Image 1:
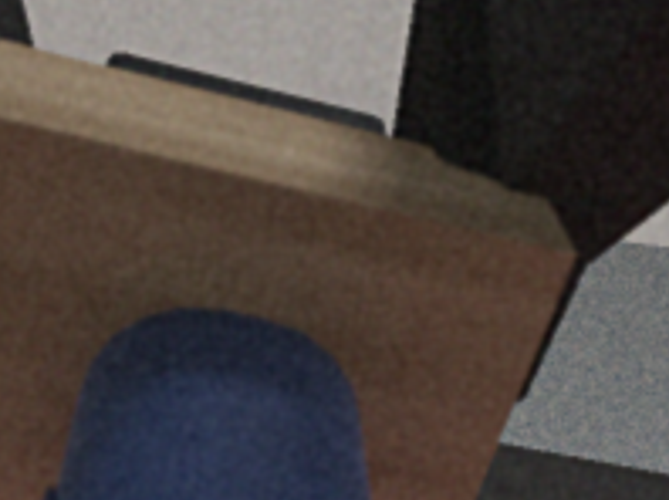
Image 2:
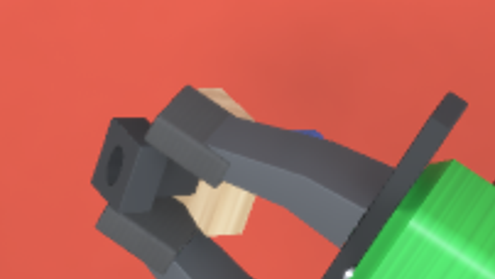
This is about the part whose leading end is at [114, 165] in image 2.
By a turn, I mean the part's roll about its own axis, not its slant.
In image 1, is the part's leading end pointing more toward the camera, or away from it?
Away
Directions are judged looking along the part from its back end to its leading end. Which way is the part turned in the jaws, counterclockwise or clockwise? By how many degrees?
13.2 deg clockwise
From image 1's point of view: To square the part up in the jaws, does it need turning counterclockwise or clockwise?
Counterclockwise
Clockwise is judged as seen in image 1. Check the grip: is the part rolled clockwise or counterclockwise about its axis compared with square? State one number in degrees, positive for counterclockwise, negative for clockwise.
-13.2
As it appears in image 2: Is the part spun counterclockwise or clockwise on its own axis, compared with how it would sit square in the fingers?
Counterclockwise
